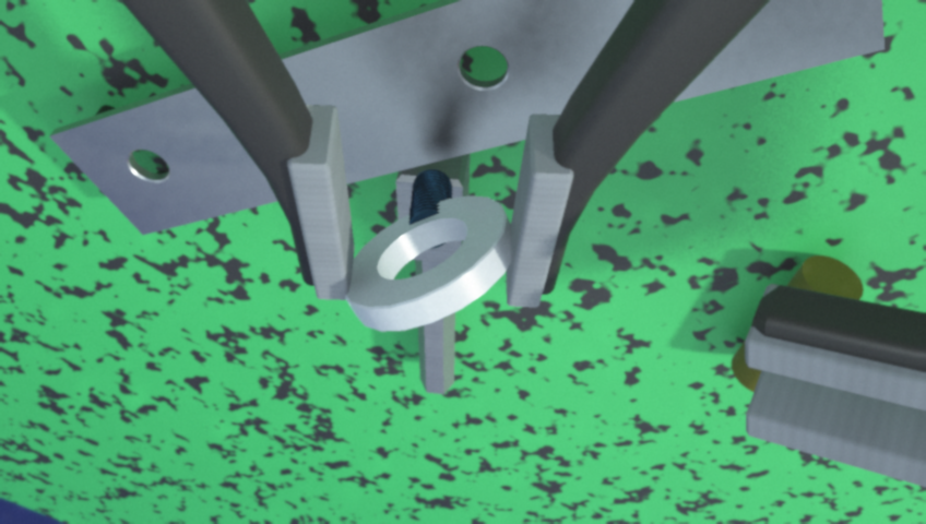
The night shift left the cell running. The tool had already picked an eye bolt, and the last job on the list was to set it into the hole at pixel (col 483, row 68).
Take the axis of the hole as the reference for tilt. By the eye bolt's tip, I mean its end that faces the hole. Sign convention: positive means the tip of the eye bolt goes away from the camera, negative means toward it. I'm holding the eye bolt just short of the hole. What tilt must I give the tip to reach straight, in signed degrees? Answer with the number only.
-17

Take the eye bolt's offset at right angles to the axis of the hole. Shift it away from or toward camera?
Toward

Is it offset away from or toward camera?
Away

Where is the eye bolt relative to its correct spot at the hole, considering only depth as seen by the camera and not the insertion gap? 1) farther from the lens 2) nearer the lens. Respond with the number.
1

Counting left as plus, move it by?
-5.0 mm

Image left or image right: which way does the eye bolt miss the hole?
Image left

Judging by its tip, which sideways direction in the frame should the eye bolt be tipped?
Right
